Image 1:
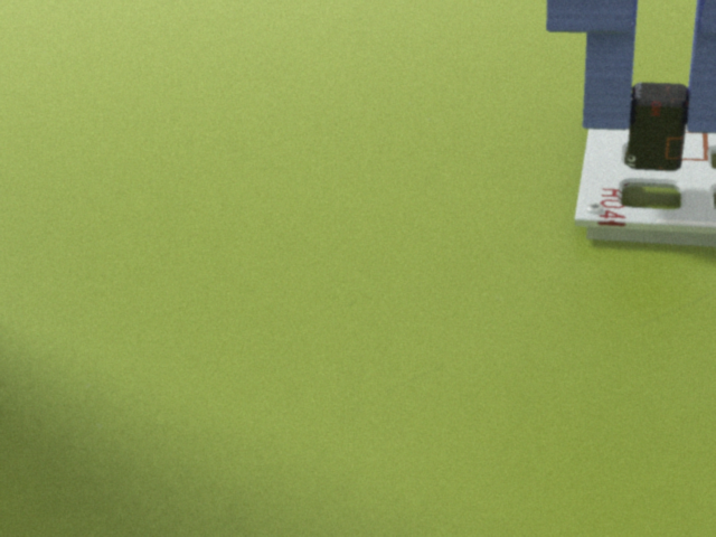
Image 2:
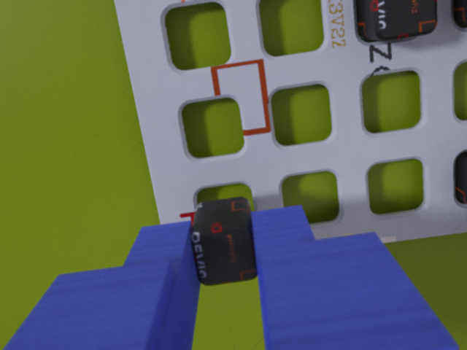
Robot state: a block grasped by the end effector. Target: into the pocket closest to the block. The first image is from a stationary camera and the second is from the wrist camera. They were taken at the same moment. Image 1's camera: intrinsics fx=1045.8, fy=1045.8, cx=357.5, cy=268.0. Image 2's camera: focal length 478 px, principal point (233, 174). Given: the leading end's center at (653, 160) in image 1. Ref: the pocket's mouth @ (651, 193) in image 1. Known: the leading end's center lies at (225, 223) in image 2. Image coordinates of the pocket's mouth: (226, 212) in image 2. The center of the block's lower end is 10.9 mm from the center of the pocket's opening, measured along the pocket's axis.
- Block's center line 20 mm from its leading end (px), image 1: (659, 99)
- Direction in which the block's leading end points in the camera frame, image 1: [0.06, 0.85, 0.53]
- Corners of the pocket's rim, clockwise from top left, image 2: (194, 190), (250, 182), (257, 234), (203, 241)
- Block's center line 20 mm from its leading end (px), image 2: (225, 253)
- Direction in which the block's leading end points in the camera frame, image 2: [-0.01, -0.29, 0.96]
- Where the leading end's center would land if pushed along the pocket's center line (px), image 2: (225, 210)
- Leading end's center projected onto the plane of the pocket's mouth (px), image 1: (651, 191)

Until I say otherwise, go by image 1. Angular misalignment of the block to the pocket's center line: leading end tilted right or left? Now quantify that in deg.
Left, 1°

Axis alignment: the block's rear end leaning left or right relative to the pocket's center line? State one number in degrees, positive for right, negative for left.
1

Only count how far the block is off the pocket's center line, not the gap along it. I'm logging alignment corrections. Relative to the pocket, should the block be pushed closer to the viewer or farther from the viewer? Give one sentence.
It should be pushed closer to the viewer.

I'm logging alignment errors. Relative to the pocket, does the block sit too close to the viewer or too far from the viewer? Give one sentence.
It sits too far from the viewer.

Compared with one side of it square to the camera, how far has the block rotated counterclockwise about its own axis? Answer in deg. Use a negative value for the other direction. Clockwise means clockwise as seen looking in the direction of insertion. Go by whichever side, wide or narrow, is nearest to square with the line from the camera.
2

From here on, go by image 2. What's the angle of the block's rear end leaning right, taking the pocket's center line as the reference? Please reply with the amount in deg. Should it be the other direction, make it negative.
1

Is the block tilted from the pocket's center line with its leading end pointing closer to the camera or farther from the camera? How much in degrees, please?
0°
